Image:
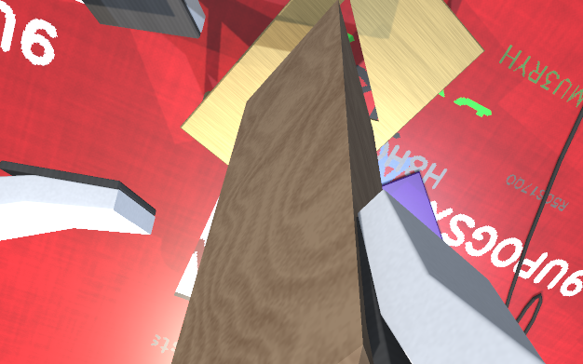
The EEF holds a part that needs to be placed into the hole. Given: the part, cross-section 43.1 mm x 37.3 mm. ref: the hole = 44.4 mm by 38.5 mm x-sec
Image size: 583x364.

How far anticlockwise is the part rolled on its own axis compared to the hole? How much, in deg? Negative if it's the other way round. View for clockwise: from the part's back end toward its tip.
1.0
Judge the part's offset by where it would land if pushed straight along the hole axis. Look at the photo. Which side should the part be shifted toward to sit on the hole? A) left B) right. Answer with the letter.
B
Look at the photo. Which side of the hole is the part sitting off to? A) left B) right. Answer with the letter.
A
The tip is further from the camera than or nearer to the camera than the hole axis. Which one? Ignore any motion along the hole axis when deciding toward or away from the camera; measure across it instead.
Nearer
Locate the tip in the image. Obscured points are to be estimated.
x=319, y=78
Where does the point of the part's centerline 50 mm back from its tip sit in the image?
x=317, y=144
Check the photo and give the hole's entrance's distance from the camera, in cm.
22.3 cm
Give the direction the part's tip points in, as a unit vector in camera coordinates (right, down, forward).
[-0.02, -0.60, 0.80]
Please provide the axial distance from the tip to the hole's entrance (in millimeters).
16.8 mm
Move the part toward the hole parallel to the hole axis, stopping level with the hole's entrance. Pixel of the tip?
x=317, y=63
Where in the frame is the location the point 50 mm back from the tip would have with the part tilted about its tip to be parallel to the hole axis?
x=327, y=142
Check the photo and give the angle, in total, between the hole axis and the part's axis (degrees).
3.0°
